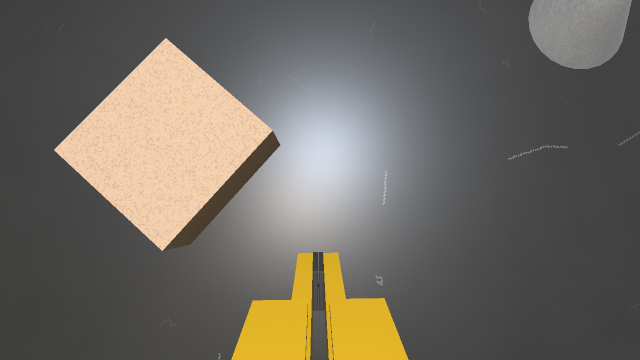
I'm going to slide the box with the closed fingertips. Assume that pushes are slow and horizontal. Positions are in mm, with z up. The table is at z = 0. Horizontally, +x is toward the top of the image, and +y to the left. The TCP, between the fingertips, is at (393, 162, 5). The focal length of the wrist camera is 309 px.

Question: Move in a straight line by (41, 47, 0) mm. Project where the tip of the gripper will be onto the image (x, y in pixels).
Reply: (212, 174)

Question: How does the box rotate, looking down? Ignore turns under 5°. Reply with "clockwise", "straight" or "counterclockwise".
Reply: straight

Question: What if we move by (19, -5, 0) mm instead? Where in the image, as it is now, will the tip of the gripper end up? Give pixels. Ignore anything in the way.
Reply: (329, 224)
